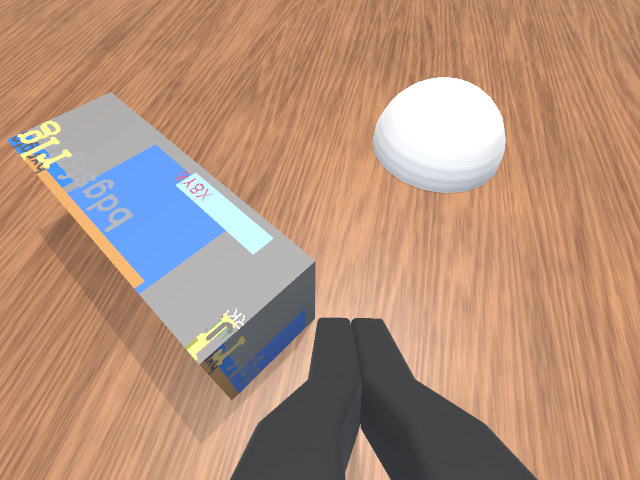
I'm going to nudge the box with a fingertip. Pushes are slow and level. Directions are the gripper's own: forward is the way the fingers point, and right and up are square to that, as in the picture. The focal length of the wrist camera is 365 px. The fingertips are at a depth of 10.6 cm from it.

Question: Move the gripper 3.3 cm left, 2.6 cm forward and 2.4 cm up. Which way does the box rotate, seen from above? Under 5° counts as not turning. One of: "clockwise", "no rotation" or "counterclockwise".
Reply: counterclockwise

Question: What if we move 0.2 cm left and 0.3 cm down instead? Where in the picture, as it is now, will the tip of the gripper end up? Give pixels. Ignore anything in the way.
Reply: [341, 348]

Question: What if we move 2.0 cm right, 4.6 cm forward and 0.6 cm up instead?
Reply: [389, 273]

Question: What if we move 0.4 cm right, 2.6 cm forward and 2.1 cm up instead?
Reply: [357, 248]

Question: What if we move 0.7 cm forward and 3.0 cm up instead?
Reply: [351, 234]
